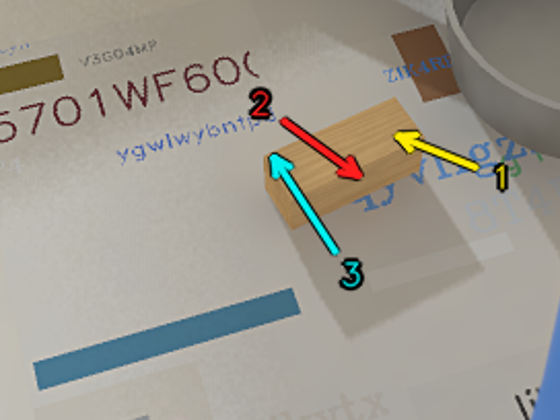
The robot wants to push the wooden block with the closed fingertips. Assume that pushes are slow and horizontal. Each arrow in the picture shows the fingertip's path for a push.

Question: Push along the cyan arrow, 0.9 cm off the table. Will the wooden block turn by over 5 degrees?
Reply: Yes
